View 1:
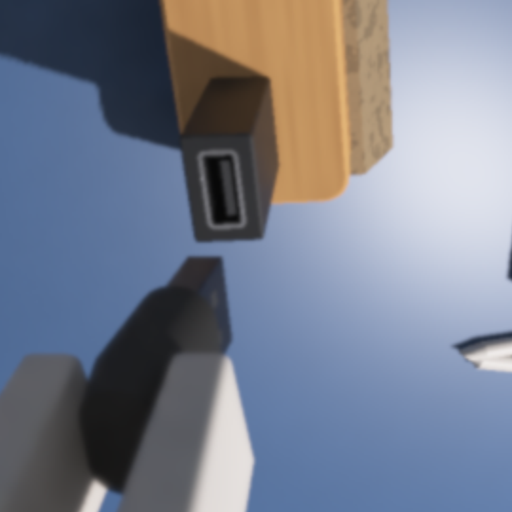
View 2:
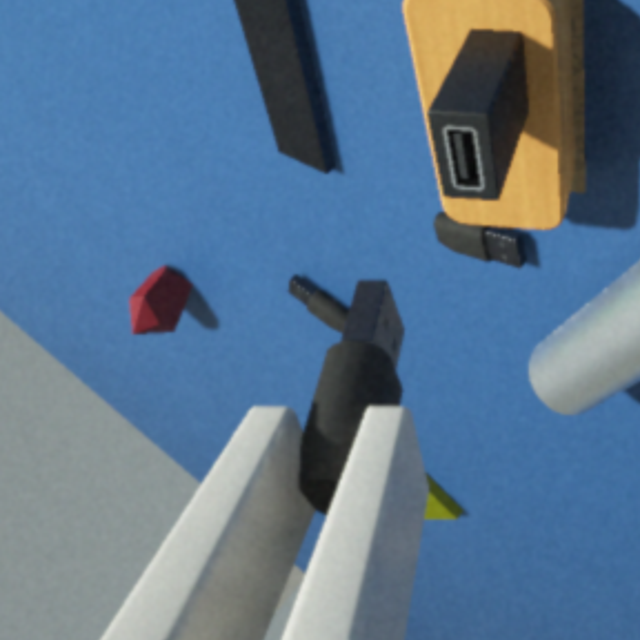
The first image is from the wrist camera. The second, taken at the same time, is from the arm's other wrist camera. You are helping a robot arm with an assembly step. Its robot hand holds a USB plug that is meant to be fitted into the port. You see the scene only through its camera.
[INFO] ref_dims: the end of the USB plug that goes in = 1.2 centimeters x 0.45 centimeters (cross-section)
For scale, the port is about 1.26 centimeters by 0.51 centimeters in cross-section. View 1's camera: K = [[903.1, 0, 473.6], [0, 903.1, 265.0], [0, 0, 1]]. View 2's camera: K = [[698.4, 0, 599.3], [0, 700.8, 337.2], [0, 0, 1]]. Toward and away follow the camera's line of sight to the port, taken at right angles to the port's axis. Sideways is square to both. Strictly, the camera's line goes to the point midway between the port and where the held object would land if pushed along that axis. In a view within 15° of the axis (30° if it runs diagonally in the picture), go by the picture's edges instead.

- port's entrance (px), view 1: (222, 190)
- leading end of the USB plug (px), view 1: (210, 298)
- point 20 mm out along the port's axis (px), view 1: (203, 244)
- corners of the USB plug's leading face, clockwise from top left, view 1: (187, 255), (223, 255), (233, 340), (198, 340)
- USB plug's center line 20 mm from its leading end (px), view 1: (160, 379)
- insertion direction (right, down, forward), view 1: [-0.11, -0.46, 0.88]
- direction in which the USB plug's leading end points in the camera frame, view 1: [0.00, -0.39, 0.92]
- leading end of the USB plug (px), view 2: (382, 305)
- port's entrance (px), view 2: (464, 159)
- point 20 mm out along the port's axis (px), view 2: (436, 226)
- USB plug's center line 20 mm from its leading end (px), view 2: (354, 418)
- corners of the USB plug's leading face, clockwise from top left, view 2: (357, 279), (387, 279), (405, 329), (377, 329)
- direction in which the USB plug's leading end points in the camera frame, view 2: [0.00, -0.79, 0.61]
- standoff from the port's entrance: 0.0381 m
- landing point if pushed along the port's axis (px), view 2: (446, 162)
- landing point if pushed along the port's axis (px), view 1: (244, 183)
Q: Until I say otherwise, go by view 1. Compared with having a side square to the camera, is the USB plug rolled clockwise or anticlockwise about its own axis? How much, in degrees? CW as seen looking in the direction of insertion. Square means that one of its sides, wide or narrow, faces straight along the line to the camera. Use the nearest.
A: 34.2° anticlockwise
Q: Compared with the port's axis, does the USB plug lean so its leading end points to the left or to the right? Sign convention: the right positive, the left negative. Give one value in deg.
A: 7.6
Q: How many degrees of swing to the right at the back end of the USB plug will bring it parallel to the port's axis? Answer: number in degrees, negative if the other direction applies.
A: 7.6
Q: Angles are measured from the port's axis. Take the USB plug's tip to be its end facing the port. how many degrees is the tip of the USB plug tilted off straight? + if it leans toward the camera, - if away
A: -1.7°
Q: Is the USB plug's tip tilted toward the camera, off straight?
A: No.
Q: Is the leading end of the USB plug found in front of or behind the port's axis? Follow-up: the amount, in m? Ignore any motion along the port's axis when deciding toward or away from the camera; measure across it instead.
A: 0.0023 m in front
